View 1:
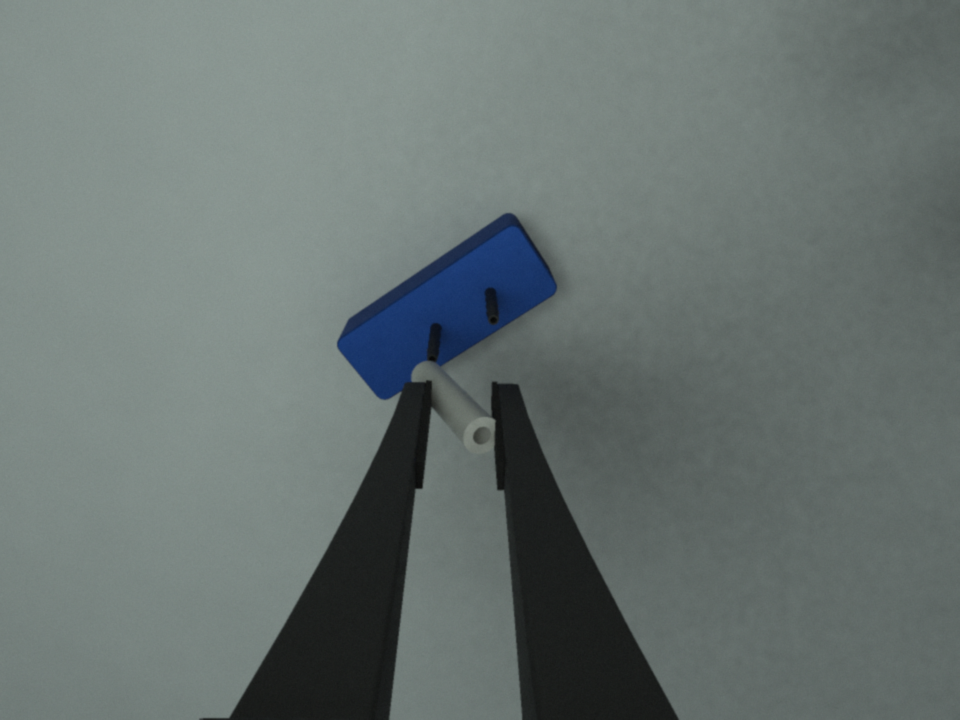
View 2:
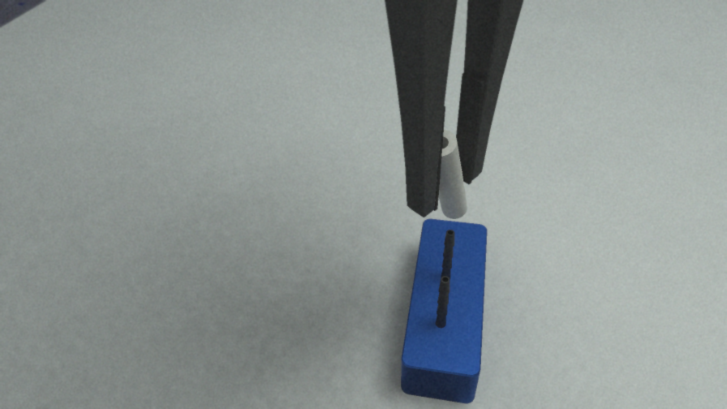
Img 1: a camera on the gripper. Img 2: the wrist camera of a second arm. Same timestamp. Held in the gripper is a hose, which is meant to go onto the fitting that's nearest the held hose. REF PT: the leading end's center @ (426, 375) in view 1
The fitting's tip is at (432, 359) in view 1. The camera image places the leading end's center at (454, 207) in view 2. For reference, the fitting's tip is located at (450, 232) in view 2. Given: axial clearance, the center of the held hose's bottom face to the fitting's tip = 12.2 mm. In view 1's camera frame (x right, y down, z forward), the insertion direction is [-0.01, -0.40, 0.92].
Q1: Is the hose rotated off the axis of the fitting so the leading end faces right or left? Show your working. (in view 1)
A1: Leading end at (426, 375)
30 mm back along its center line: (462, 414)
If it were straight, that would be at (419, 426)
The difference has a component of 41.4 px right
At about 4.09 px/mm, that's 41.4 / 4.09 = 10.1 mm
Its tail end leans asin(10.1 / 30) = 20° that way, so its leading end points left
Final answer: Left

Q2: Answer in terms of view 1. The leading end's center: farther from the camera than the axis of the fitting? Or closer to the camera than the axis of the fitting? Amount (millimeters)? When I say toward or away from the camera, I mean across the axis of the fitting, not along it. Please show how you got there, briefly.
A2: View 1: leading end at (426, 375), fitting at (432, 359)
View 2: leading end at (454, 207), fitting at (450, 232)
Let g be the gap along the axis, d the offset away from view 1's camera, and s the offset to the right in view 1
s ≈ -1.0 mm
In view 1 it looks 4.9 mm out along the axis: 0.39 g + 0.92 d + 0.01 s = 4.9
In view 2 it looks 8.9 mm out along the axis: 0.68 g + 0.5 d - 0.54 s = 8.9
Solving: g = 12.2 mm, d = 0.2 mm
Final answer: 0.2 mm farther

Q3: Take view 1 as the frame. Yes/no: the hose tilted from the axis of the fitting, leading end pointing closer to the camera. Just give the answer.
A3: No

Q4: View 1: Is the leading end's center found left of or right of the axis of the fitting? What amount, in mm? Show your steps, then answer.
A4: Leading end at (426, 375), fitting at (432, 359)
Gap along the axis ≈ 12.2 mm
Pushed straight on, it lands at (428, 359)
Its miss has a component of 3.3 px left
Scale that way ≈ 3.31 px/mm
Offset = 3.3 / 3.31 = 1.0 mm
Final answer: 1.0 mm left
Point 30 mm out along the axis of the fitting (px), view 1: (426, 403)
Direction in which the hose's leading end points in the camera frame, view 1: [-0.36, -0.30, 0.88]
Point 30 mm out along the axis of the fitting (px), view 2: (456, 171)
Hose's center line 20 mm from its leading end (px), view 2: (448, 180)
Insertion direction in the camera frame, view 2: [0.04, 0.71, 0.70]
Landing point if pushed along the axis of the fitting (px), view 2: (452, 231)
